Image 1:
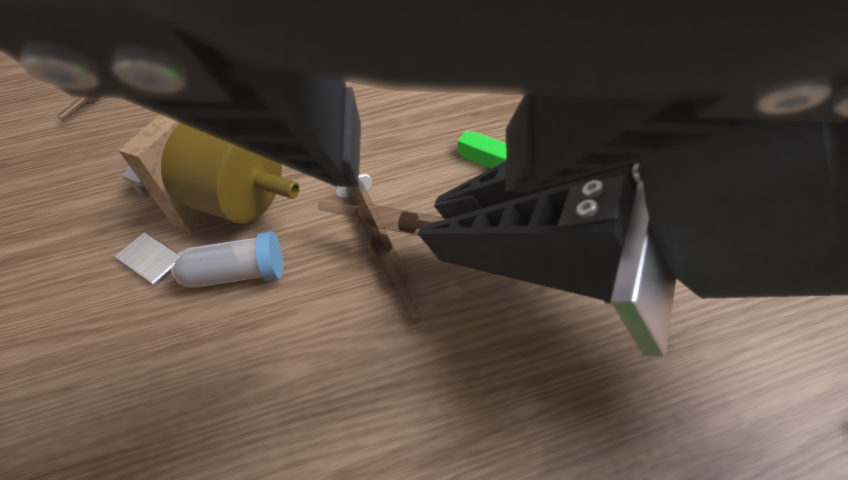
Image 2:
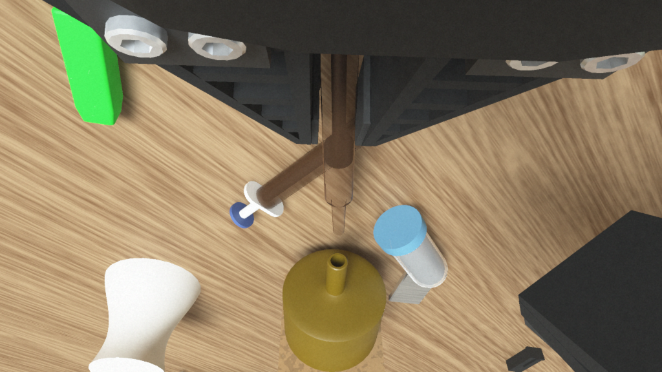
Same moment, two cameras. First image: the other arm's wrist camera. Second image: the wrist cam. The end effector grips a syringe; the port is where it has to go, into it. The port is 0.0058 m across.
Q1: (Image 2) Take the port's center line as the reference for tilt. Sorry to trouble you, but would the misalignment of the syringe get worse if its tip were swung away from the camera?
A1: Yes
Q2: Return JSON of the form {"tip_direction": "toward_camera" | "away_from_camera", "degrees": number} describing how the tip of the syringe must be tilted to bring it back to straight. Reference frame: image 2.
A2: {"tip_direction": "toward_camera", "degrees": 5}
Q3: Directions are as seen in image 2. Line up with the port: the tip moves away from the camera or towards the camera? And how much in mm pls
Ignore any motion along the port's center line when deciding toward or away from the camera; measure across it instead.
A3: 5.8 mm towards
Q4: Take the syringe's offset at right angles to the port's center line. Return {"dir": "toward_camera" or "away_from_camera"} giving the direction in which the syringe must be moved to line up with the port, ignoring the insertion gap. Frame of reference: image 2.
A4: {"dir": "toward_camera"}
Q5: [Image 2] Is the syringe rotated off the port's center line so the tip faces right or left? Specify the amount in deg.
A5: 3 degrees right
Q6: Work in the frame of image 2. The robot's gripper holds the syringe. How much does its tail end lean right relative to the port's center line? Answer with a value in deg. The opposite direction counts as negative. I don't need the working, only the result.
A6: -3
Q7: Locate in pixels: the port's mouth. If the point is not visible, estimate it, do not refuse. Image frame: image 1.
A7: x=294, y=190
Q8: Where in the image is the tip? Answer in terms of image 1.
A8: x=320, y=205
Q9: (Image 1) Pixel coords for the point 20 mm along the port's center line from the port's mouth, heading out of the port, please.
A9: x=331, y=201
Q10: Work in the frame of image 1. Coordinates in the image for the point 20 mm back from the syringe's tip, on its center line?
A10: x=357, y=212
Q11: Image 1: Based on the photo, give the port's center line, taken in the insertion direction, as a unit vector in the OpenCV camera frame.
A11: [-0.92, -0.28, 0.28]
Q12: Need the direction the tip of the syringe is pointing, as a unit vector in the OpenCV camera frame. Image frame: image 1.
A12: [-0.93, -0.19, 0.31]
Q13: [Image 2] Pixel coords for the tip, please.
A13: x=338, y=230
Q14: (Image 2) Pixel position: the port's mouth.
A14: x=337, y=260
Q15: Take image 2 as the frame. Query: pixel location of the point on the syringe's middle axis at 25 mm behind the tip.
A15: x=338, y=191
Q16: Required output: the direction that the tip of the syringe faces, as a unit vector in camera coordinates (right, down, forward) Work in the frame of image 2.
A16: [0.02, 0.61, 0.79]
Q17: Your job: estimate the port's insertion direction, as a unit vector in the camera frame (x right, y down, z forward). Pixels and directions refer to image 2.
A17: [-0.04, 0.68, 0.74]
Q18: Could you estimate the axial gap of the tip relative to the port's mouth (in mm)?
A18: 12.2
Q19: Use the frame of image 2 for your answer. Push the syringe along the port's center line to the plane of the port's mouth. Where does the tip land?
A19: x=336, y=248
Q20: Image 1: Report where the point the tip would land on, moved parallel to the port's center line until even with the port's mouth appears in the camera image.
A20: x=298, y=198
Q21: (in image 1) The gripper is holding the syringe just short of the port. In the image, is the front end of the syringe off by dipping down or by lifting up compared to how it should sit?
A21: down
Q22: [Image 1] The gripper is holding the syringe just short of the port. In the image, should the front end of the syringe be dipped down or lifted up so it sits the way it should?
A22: up
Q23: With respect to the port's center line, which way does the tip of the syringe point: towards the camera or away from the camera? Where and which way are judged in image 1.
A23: Away
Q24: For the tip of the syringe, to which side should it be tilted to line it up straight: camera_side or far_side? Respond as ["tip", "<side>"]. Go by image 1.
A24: ["tip", "camera_side"]
